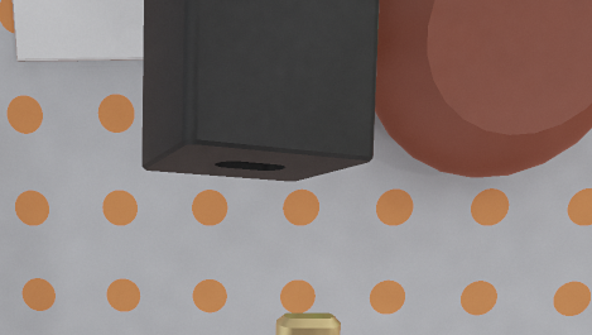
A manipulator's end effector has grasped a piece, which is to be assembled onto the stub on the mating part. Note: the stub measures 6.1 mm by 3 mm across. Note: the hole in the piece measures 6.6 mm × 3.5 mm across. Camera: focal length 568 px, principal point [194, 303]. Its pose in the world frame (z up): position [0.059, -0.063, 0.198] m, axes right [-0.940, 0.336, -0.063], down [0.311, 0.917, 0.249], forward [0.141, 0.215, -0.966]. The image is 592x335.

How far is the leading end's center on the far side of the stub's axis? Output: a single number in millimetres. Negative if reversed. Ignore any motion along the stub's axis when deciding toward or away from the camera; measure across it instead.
0.6

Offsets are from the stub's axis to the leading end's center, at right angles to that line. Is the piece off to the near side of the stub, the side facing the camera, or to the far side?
far

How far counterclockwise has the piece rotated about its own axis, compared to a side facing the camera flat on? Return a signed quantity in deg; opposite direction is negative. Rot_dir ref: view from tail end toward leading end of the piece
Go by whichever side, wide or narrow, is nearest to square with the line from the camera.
25

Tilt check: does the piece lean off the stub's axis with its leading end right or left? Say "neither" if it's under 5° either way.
neither

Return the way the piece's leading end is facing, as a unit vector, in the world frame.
[0.34, 0.92, 0.18]

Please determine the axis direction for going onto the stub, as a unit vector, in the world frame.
[0.34, 0.94, -0.09]

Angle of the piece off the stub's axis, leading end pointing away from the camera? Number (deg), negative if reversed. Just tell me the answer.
-16

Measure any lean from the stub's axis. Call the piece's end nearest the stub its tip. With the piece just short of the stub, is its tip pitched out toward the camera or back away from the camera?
Out toward the camera

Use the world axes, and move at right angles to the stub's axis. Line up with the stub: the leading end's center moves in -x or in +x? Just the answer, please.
-x

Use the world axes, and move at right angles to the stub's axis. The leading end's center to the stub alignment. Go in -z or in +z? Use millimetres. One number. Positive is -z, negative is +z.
-1.2

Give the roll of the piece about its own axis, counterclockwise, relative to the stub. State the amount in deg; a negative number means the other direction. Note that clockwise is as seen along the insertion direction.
20

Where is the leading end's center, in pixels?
[250, 166]

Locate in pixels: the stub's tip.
[308, 315]

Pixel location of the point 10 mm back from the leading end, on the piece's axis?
[253, 50]

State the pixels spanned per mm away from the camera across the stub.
3.8

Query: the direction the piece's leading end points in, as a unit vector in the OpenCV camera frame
[-0.02, 1.00, 0.07]

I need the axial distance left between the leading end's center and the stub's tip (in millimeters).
13.7 mm

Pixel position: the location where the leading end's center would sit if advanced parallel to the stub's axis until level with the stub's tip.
[245, 309]

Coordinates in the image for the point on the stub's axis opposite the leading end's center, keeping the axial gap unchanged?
[319, 168]

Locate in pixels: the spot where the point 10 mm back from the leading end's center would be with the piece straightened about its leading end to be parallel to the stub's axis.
[254, 43]

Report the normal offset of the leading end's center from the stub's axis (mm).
6.1 mm
